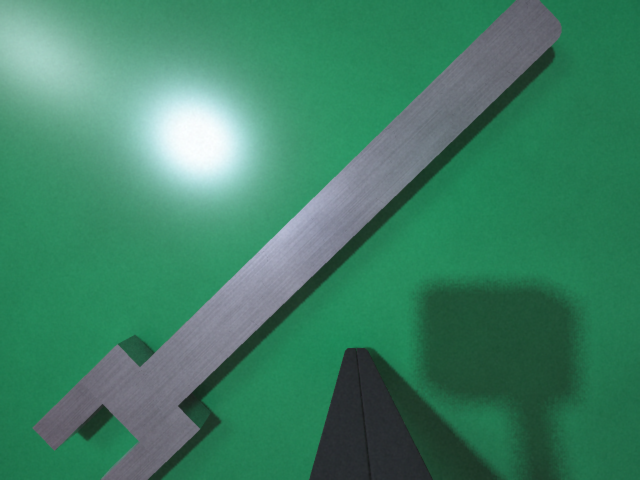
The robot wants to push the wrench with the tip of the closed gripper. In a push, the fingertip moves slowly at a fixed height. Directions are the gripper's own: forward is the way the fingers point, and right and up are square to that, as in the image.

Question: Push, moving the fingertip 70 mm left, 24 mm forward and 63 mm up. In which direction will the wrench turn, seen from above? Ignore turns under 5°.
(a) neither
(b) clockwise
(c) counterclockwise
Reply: b
